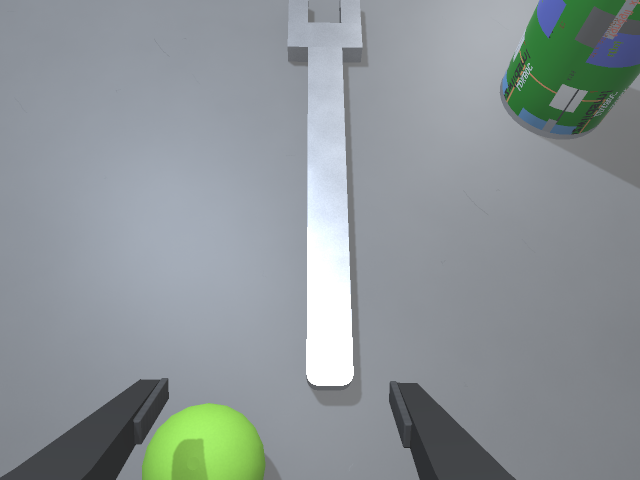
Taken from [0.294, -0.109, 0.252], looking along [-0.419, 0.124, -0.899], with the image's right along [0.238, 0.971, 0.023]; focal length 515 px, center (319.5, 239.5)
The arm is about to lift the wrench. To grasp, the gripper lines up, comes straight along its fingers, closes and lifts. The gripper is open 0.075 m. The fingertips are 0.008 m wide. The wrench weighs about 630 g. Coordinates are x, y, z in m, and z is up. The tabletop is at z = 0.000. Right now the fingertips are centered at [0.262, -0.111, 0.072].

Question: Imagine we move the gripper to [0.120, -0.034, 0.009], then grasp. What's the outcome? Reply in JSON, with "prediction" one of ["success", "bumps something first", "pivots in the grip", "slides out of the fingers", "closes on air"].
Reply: {"prediction": "success"}

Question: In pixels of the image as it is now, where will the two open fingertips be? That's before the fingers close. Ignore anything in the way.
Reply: [299, 132] and [427, 135]

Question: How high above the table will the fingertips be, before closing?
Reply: 0.009 m
